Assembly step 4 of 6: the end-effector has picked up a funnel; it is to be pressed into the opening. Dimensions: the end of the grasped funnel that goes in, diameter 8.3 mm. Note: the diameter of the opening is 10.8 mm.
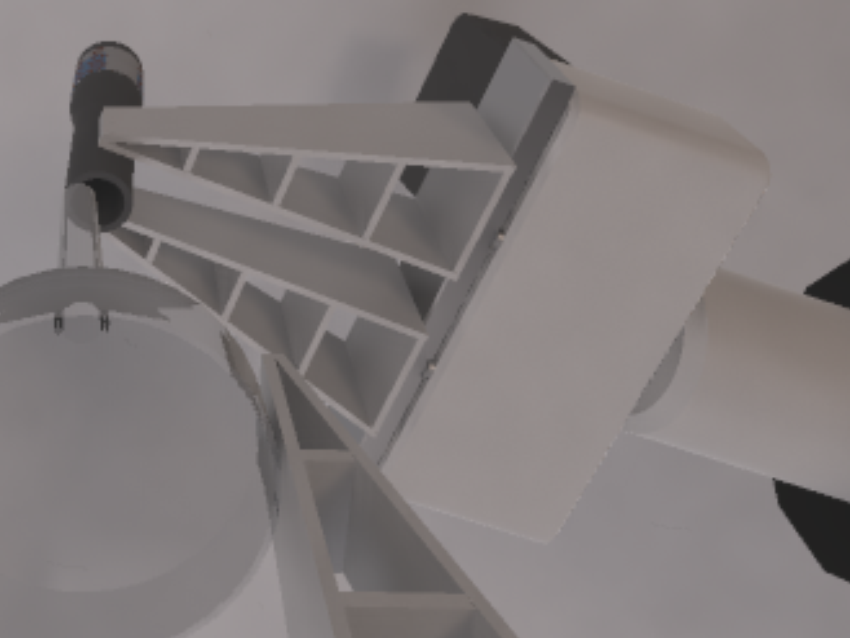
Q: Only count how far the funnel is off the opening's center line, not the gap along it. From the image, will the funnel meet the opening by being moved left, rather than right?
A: No
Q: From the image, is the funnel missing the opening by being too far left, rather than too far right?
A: Yes
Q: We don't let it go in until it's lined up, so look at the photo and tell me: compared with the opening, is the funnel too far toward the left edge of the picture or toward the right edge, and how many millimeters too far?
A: Toward the left edge, 3.8 mm
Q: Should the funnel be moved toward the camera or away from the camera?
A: away from the camera
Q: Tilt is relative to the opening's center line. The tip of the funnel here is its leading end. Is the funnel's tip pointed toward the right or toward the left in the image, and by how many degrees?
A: Toward the left, 3°
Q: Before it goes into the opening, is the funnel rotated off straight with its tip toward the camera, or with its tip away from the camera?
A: It's rotated with its tip away from the camera.
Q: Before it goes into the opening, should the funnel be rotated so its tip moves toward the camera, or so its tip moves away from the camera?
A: It should be rotated so its tip moves toward the camera.
